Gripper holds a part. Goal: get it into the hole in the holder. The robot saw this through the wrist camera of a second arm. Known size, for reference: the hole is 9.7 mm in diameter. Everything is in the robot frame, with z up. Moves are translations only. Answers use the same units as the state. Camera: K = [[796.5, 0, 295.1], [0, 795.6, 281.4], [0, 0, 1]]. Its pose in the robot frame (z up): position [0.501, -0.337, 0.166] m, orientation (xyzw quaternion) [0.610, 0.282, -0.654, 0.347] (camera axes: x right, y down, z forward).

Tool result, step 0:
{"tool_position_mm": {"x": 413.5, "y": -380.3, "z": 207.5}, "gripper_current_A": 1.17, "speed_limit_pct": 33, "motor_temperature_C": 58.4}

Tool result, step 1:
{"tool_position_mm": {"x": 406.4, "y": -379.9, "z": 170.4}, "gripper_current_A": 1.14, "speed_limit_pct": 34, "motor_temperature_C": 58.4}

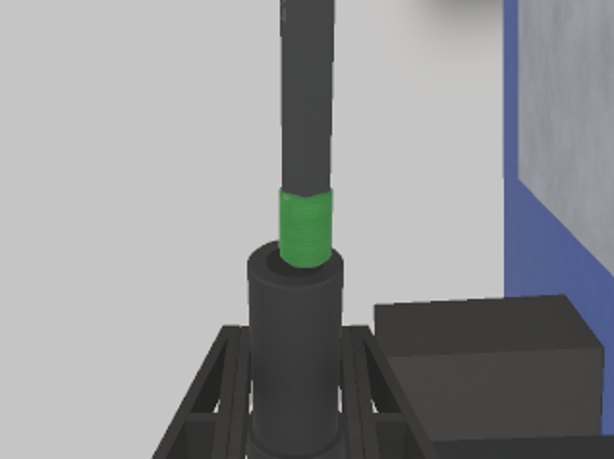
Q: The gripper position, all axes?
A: {"x": 406.4, "y": -379.9, "z": 170.4}
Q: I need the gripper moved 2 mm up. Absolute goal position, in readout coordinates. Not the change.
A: {"x": 406.4, "y": -379.9, "z": 172.4}
